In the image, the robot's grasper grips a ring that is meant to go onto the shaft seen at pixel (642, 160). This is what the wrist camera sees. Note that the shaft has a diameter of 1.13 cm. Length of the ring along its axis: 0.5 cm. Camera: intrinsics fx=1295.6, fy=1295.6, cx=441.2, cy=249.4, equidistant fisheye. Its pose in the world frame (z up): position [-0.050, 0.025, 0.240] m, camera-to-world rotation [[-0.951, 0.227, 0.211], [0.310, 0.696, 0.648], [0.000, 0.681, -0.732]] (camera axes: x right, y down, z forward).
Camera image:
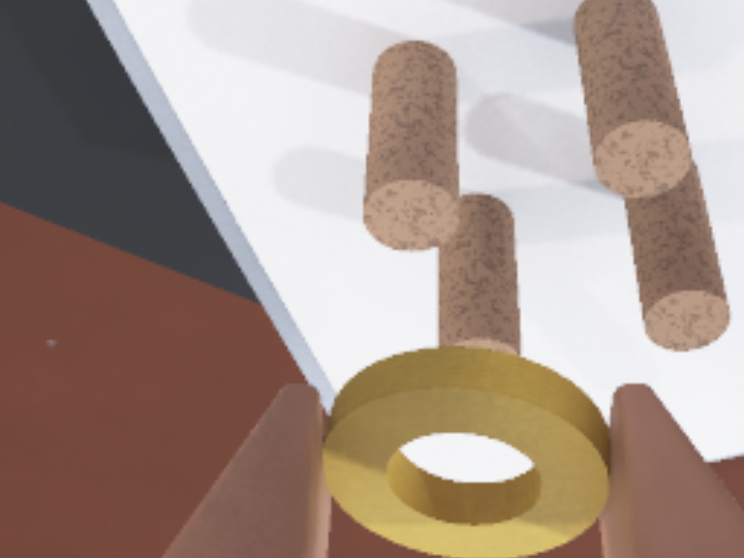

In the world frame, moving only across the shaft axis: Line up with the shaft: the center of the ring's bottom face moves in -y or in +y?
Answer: +y
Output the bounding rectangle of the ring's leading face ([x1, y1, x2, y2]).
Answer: [330, 343, 610, 518]
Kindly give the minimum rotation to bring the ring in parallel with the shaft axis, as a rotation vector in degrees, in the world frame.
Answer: [-1, -7, 0]
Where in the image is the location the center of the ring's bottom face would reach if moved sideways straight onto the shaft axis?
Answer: (696, 469)
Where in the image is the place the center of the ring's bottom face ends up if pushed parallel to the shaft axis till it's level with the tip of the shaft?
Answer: (463, 125)
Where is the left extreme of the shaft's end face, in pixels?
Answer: (593, 165)
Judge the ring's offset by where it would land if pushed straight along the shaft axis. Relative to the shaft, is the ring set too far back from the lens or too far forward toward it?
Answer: Too far forward toward the lens, 7.7 mm.
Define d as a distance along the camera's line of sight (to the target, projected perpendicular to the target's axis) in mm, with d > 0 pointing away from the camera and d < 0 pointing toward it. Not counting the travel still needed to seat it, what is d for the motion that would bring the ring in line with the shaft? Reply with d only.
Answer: 7.7
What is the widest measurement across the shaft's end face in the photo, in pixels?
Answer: 99 px
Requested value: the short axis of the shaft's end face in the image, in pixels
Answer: 76 px
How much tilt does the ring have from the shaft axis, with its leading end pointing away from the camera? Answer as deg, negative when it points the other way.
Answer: 0
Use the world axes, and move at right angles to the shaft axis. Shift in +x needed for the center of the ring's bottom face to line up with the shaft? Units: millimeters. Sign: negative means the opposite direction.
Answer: -17.9
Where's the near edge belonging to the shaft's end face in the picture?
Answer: (640, 121)
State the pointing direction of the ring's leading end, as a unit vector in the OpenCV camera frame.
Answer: [0.11, -0.69, 0.71]
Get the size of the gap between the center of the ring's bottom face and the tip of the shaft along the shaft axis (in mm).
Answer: 43.8 mm
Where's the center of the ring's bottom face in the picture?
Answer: (469, 438)
